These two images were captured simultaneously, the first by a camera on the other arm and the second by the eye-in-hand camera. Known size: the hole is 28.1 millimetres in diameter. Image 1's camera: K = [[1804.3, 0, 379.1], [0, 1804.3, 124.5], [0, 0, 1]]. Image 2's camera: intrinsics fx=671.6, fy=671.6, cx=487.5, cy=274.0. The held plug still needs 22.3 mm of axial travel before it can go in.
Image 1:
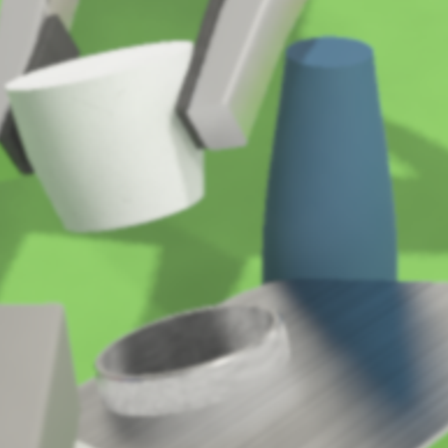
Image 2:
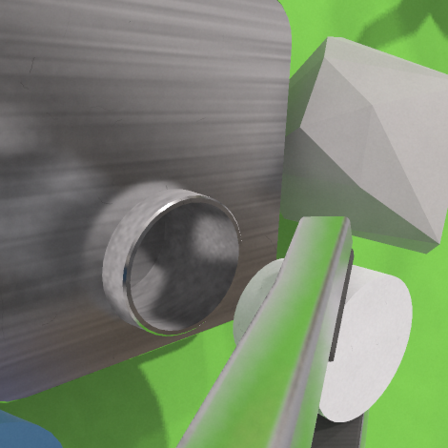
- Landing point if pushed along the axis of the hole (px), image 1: [168, 342]
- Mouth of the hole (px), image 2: [189, 267]
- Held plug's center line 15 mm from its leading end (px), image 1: [111, 117]
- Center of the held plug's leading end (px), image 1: [134, 209]
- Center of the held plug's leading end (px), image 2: [275, 309]
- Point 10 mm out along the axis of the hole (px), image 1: [172, 280]
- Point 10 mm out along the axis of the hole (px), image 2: [224, 280]

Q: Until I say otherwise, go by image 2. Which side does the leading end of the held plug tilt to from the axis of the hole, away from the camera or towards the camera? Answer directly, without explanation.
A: Away

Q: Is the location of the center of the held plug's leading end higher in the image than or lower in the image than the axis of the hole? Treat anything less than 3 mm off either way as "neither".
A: neither

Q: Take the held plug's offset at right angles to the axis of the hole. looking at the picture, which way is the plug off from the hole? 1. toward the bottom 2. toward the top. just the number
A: 1
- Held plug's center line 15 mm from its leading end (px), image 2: [333, 334]
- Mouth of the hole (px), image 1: [187, 339]

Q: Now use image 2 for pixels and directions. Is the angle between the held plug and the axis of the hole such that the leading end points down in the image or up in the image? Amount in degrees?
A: 1.7° up

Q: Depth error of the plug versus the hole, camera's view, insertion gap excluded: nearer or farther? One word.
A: farther

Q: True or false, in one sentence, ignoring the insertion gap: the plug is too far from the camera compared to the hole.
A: True, it is too far from the camera.
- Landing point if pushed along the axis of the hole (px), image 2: [193, 278]
